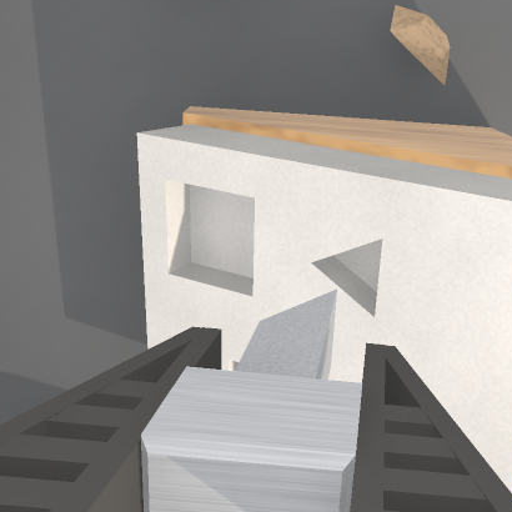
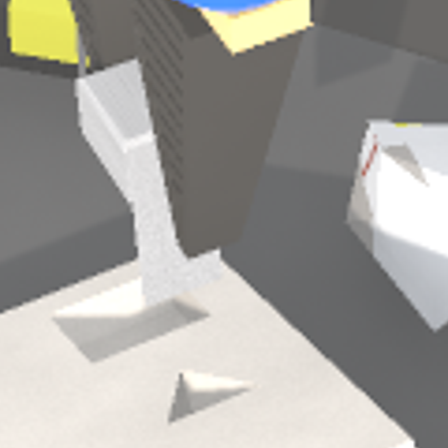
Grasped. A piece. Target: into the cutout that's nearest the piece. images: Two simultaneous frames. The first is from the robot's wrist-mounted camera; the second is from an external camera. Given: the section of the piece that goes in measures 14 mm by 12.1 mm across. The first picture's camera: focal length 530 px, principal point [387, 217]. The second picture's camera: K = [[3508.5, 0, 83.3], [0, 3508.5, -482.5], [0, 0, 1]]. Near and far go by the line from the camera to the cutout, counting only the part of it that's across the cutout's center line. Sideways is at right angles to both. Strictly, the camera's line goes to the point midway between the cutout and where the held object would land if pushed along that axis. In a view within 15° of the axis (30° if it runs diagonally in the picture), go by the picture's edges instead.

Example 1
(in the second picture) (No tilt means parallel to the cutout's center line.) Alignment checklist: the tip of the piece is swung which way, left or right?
left
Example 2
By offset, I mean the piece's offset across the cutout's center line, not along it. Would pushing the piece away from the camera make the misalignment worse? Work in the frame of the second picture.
No
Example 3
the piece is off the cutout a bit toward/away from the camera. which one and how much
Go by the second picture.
toward, 1.2 mm
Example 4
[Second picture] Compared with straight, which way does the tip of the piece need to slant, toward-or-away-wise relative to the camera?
Toward the camera
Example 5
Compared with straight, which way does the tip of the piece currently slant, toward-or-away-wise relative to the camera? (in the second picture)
Away from the camera
